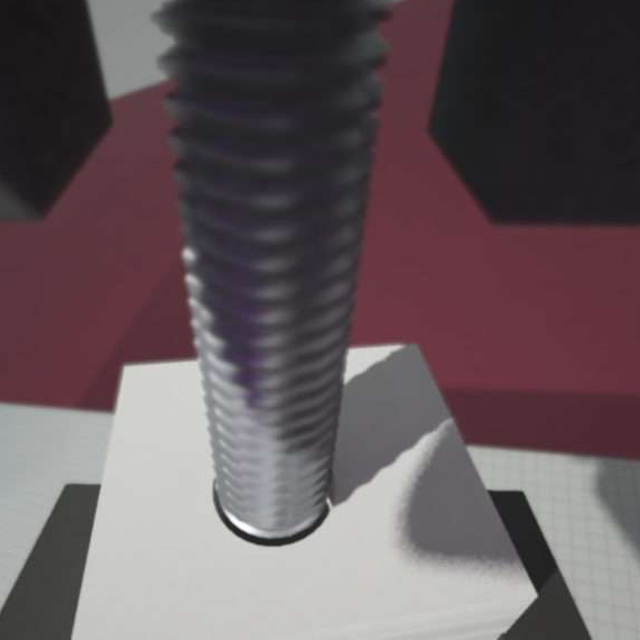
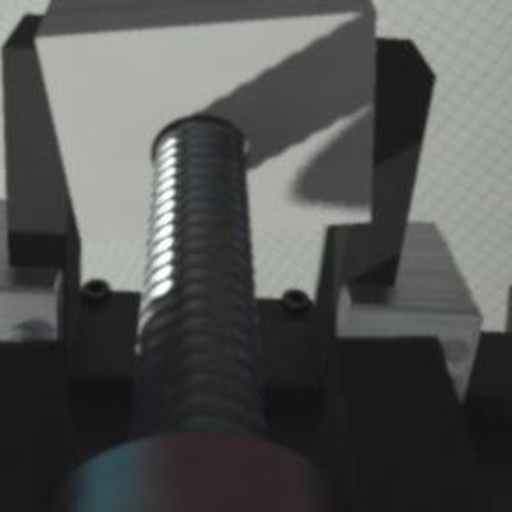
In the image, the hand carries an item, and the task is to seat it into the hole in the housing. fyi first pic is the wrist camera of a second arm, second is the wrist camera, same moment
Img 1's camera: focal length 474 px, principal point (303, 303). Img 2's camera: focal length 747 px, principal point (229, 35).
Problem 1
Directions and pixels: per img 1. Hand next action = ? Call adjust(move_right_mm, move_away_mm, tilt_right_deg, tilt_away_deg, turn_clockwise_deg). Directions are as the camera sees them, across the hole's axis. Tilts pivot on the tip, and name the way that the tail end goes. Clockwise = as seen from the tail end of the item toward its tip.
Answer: adjust(0.0, 0.1, 0, 0, 0)
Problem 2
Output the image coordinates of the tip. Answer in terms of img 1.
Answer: (273, 484)
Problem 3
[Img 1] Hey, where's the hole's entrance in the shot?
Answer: (274, 484)
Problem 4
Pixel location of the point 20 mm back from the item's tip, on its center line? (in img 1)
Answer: (274, 306)
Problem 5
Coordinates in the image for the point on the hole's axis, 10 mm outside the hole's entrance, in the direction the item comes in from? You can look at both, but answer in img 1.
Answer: (274, 411)
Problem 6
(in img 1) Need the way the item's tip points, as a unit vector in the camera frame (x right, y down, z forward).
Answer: [-0.04, 0.78, 0.62]
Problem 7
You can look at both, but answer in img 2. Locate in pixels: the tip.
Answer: (200, 156)
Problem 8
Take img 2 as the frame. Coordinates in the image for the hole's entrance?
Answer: (200, 155)
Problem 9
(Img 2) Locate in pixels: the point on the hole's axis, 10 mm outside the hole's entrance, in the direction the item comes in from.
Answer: (200, 220)
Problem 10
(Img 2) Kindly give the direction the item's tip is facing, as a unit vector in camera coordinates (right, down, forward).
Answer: [-0.03, -0.49, 0.87]
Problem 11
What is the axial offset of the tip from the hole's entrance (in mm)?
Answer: 0.2
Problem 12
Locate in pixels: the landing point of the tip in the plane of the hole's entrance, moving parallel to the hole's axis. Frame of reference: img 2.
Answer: (200, 155)
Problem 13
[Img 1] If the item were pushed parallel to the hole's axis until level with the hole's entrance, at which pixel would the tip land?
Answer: (273, 485)
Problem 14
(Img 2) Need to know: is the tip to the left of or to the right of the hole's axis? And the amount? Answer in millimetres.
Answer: 0.1 mm left
